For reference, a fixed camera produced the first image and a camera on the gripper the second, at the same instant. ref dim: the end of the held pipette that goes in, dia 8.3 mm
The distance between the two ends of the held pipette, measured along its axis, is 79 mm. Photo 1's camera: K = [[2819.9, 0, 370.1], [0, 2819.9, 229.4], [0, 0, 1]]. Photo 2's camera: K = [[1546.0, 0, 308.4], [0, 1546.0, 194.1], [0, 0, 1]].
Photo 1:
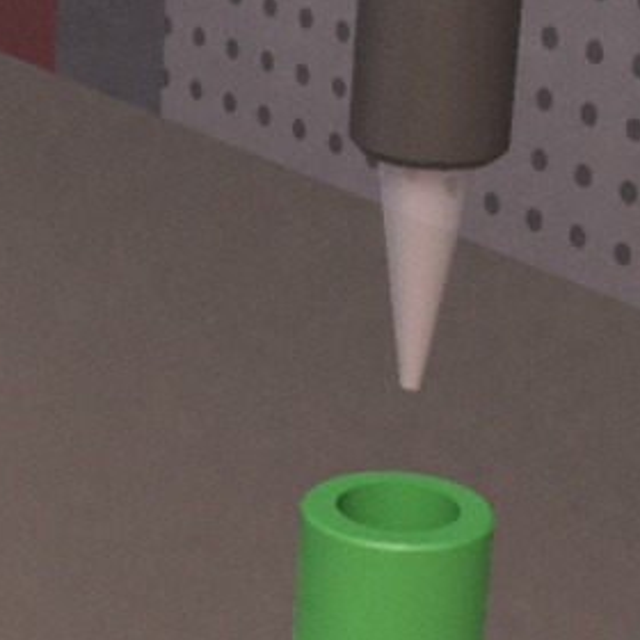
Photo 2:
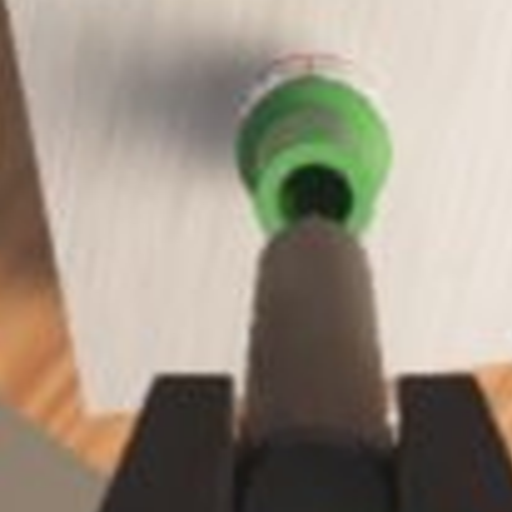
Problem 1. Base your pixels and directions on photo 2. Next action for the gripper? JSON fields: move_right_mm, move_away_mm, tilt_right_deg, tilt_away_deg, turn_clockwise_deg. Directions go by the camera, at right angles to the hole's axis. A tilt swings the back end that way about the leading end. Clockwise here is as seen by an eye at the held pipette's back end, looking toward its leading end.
{"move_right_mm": 0.3, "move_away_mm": 0.3, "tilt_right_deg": 0, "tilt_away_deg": 0, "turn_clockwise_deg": 0}
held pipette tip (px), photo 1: (410, 386)
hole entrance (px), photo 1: (398, 506)
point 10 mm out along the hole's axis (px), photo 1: (406, 395)
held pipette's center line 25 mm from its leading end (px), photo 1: (432, 94)
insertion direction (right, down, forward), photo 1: [-0.07, 0.95, 0.30]
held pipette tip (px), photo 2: (313, 221)
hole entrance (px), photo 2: (314, 200)
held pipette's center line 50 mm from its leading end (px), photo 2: (314, 369)
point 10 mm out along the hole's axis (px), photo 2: (315, 221)
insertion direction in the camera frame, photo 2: [0.00, -0.26, 0.96]
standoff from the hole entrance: 11 mm
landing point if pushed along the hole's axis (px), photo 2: (312, 198)
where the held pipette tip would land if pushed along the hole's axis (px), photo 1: (401, 505)
